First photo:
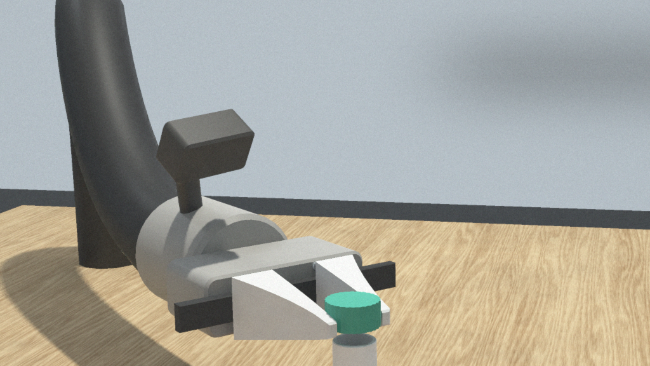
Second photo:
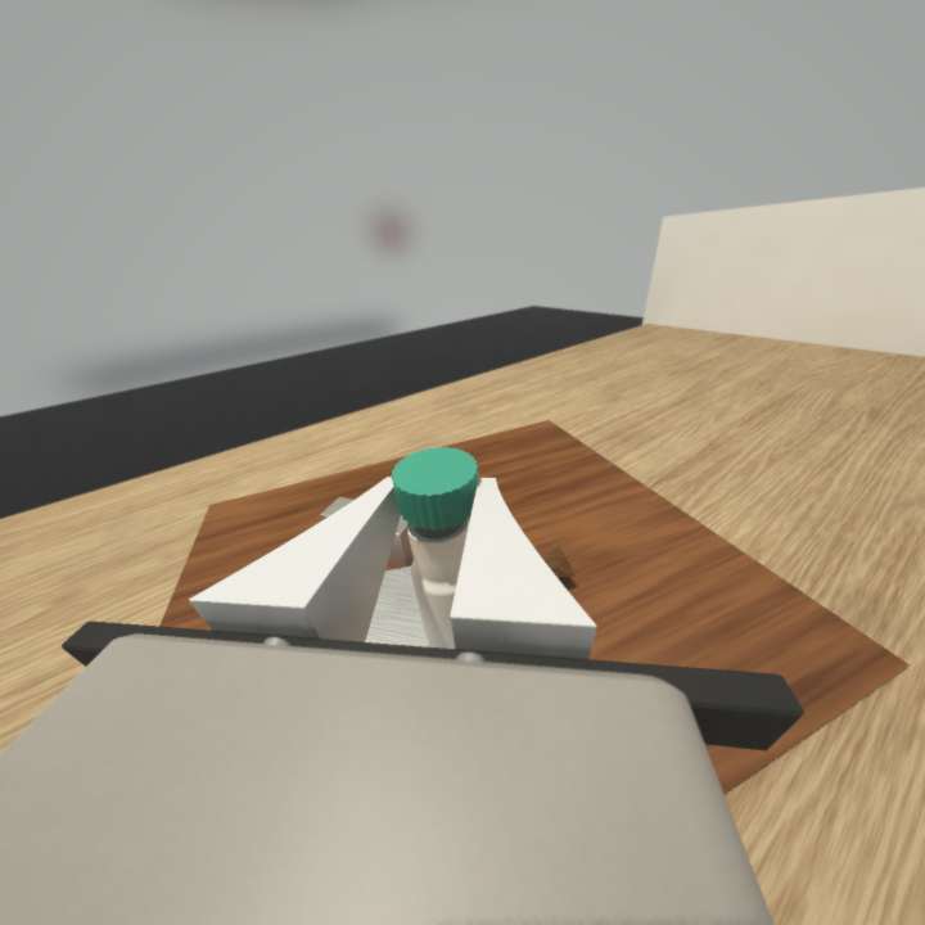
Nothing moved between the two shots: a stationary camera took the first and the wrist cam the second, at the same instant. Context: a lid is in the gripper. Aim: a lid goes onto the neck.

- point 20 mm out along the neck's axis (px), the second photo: [430, 471]
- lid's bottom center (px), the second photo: [439, 501]
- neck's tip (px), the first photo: [354, 339]

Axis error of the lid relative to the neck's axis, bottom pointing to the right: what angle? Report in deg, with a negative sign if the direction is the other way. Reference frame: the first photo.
0
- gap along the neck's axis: 7.7 mm
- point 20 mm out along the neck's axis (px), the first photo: [353, 299]

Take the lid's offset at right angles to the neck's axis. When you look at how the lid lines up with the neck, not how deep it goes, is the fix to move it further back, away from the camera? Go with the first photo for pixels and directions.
Yes

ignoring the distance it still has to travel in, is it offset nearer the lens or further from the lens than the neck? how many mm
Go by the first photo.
nearer the lens, 1.3 mm

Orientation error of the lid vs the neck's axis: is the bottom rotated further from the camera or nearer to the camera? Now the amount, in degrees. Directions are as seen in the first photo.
0°
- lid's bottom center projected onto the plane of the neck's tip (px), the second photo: [441, 518]
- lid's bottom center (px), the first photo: [353, 325]
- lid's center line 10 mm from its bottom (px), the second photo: [435, 476]
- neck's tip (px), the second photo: [437, 520]
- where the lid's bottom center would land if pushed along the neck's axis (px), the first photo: [353, 340]

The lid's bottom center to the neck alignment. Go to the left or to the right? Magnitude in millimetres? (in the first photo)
right, 0.6 mm

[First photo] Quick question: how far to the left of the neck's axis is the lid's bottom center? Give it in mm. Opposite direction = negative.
0.6

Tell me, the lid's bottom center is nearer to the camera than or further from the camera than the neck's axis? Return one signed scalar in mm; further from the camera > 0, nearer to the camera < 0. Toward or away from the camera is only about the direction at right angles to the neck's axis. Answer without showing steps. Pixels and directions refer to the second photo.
0.4

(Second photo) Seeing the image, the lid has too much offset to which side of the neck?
The right

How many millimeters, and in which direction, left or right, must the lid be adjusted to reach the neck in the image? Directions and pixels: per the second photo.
1.4 mm, left
